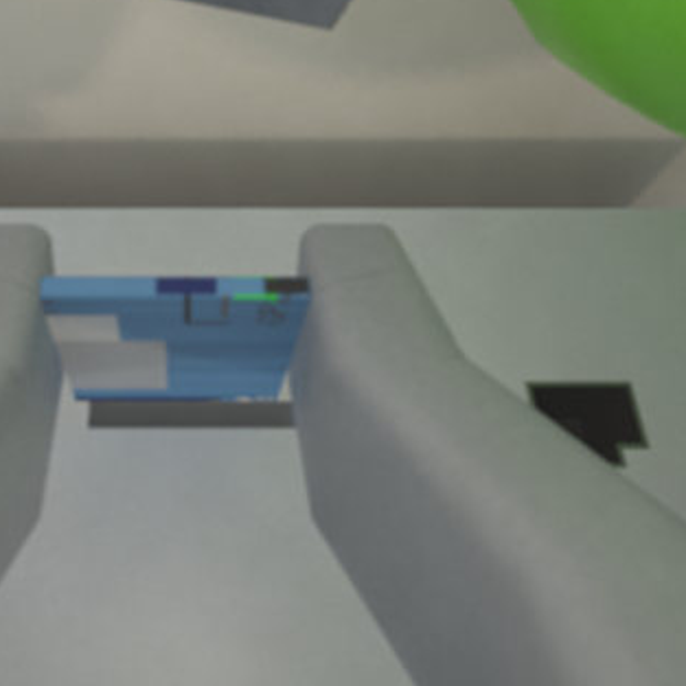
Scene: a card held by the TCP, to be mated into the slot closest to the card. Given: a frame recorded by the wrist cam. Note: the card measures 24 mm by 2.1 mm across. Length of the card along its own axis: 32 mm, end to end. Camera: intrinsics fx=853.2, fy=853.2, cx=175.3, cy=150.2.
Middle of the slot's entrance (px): x=191, y=414
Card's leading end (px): x=176, y=392
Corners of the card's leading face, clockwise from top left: x=76, y=384, x=275, y=383, x=276, y=401, x=75, y=401
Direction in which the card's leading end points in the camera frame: [0.00, 0.53, 0.84]
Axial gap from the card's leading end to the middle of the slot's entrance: 3 mm
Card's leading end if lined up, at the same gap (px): x=192, y=407
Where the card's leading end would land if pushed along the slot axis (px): x=176, y=399
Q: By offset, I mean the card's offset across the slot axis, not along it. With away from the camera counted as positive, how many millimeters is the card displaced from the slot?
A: 2 mm
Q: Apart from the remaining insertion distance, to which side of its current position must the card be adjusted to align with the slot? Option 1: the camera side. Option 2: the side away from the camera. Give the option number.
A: 1
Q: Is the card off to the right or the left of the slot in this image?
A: The left
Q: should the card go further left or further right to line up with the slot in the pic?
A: further right
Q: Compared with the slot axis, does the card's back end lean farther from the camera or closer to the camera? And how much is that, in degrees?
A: 0.0°
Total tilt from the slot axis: 0.1°
